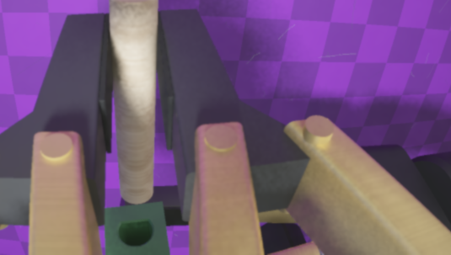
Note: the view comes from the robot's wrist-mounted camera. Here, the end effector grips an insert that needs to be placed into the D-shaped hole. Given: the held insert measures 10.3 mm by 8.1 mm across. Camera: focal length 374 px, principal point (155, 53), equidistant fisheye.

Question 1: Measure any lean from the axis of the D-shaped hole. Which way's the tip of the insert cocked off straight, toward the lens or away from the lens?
Toward

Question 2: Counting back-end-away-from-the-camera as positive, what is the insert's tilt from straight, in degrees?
3 degrees

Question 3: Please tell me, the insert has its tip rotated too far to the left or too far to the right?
Too far to the left.

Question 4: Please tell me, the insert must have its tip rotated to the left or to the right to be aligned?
To the right.

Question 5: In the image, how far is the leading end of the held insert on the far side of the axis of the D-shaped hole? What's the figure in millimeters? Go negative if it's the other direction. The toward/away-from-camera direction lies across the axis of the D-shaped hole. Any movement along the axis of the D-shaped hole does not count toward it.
4.6

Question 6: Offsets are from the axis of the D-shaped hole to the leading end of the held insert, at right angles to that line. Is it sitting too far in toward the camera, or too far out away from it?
Too far out away from it

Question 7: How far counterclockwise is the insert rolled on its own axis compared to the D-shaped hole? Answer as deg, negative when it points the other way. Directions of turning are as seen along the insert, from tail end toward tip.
-2

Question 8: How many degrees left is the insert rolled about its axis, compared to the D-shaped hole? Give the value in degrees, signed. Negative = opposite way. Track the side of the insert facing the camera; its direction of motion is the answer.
2

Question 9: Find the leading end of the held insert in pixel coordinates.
(136, 191)

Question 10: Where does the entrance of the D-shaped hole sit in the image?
(135, 230)

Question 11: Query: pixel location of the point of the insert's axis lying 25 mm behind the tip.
(135, 135)

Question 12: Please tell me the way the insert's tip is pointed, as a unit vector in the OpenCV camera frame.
[-0.02, 0.85, 0.53]

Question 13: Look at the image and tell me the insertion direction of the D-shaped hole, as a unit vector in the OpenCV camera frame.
[0.07, 0.81, 0.59]

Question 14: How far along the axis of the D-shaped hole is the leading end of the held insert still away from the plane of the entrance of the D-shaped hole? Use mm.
17.3 mm

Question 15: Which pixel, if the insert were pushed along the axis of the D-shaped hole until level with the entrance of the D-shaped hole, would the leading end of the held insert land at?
(141, 217)
